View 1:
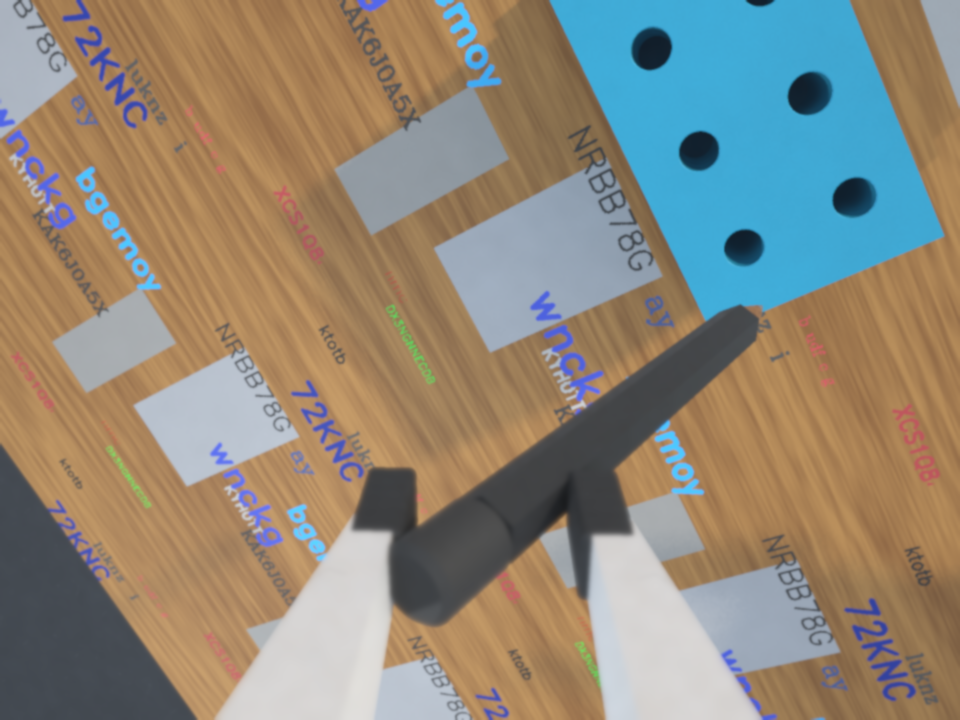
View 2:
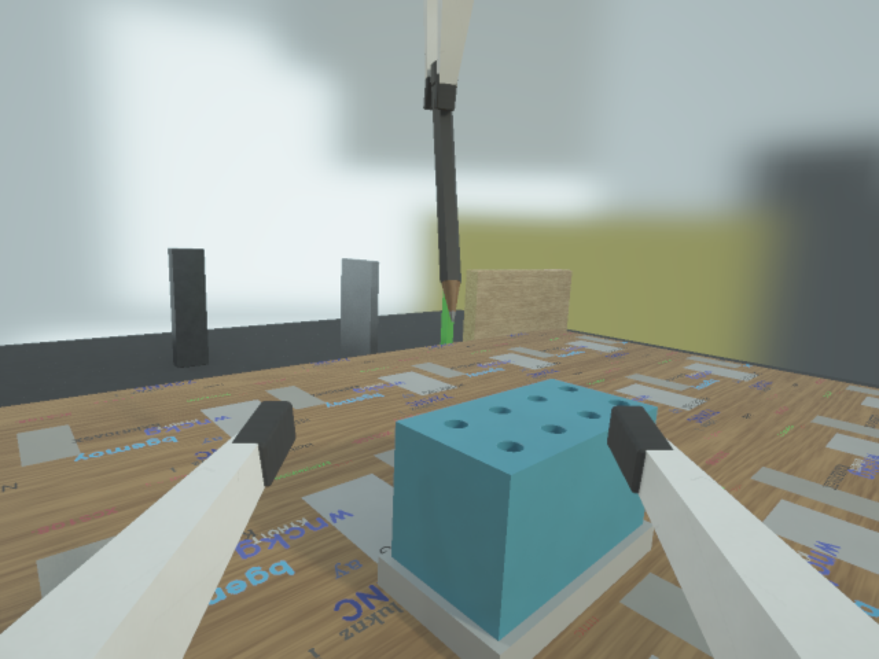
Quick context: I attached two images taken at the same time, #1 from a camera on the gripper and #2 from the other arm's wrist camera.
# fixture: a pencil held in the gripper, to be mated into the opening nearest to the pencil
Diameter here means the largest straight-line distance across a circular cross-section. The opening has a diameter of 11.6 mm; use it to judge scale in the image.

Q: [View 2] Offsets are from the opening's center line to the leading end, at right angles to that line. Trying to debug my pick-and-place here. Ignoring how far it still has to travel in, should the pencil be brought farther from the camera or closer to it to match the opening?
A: Farther
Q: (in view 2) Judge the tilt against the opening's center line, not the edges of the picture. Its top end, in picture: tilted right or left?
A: left
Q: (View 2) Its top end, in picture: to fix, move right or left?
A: right
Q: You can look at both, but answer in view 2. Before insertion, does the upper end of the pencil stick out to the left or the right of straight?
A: left
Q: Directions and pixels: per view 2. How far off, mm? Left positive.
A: 4 mm
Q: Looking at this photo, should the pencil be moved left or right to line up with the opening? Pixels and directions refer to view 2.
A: It should be moved right.
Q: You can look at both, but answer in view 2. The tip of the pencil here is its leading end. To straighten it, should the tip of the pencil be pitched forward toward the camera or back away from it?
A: The tip should be pitched back away from the camera.
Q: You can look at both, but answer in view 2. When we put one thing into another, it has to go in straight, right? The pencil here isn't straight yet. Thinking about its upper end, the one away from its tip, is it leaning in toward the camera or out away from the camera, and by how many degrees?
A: Out away from the camera, 21 degrees.
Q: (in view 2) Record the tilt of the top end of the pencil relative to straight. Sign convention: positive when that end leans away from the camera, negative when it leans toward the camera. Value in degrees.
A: 21°
